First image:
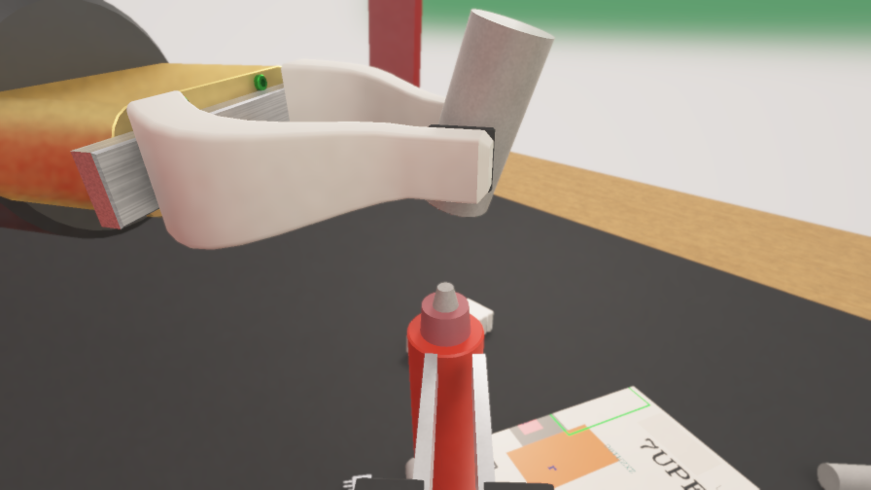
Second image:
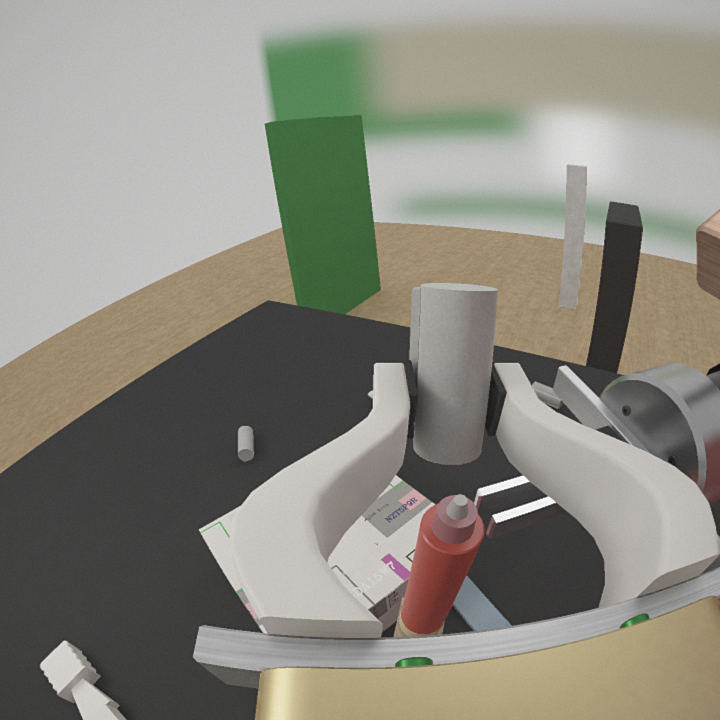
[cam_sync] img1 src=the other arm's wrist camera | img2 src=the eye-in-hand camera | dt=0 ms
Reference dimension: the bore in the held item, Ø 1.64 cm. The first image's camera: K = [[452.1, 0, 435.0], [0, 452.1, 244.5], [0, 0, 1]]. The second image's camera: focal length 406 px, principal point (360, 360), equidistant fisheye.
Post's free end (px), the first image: (445, 287)
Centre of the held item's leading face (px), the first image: (453, 197)
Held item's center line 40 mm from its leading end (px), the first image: (505, 46)
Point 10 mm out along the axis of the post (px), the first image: (445, 256)
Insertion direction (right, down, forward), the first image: [0.01, 0.87, 0.49]
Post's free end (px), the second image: (460, 500)
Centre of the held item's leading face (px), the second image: (447, 448)
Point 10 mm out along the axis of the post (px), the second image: (466, 480)
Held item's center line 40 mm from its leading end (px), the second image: (458, 305)
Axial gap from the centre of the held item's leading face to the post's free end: 24.1 mm
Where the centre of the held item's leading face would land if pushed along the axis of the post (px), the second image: (436, 500)
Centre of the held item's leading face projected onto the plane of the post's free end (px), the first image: (453, 272)
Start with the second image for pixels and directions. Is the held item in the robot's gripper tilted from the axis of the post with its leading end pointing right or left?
Right
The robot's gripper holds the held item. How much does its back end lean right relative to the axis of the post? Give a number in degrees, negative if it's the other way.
-5
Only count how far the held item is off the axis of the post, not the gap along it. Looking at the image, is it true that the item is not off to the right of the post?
Yes
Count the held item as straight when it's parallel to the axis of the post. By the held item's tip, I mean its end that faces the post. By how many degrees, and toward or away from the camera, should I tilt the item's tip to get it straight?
16 degrees, away from the camera.
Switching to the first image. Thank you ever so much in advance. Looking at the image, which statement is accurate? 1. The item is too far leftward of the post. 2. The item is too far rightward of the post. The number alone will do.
2
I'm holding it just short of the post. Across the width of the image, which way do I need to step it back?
To the left.
